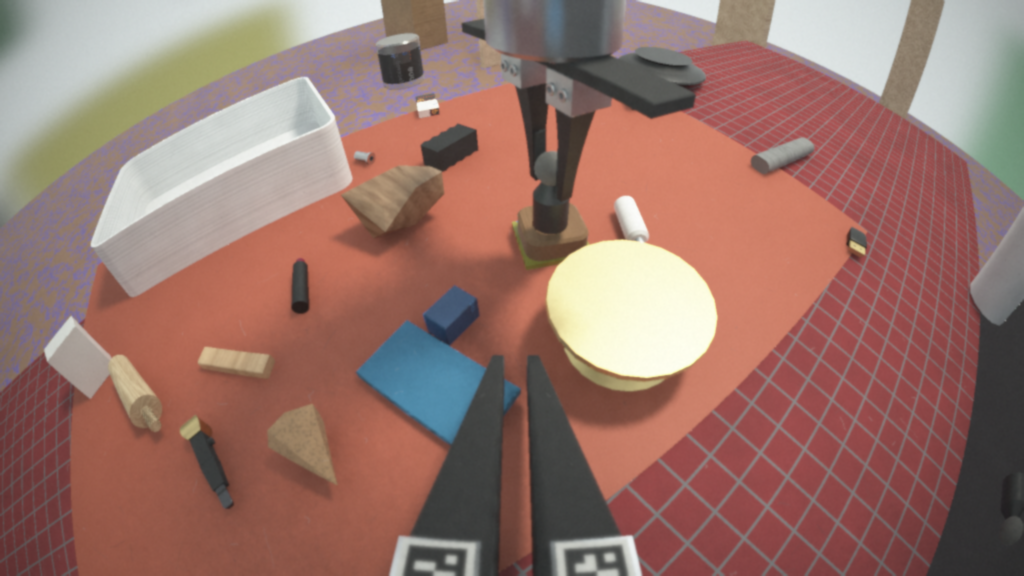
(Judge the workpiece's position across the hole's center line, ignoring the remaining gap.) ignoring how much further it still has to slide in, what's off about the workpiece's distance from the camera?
it's too close
